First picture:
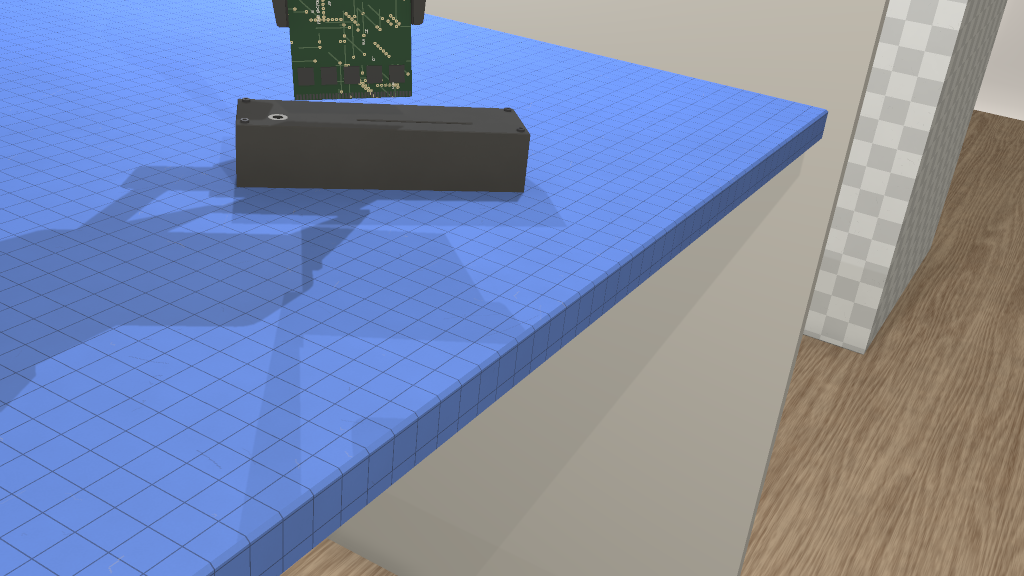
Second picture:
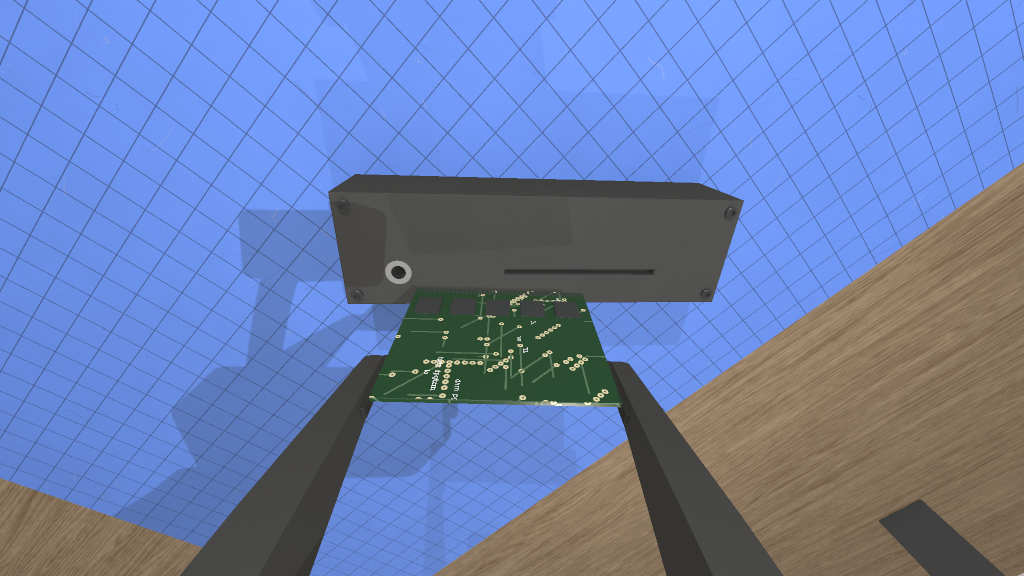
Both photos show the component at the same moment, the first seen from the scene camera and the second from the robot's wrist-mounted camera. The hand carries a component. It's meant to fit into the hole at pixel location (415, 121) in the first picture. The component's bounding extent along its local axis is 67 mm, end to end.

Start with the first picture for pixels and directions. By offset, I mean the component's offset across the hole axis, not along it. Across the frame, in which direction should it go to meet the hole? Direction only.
right
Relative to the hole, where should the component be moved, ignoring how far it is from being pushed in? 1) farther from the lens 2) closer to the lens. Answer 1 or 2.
1
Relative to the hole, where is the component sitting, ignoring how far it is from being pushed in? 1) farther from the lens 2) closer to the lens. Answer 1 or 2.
2
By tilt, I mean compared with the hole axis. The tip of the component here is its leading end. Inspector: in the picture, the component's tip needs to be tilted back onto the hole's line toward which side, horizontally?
Left
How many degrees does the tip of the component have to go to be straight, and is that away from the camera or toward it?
2°, toward the camera
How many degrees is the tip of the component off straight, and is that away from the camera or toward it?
2°, away from the camera
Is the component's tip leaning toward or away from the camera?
It's leaning away from the camera.
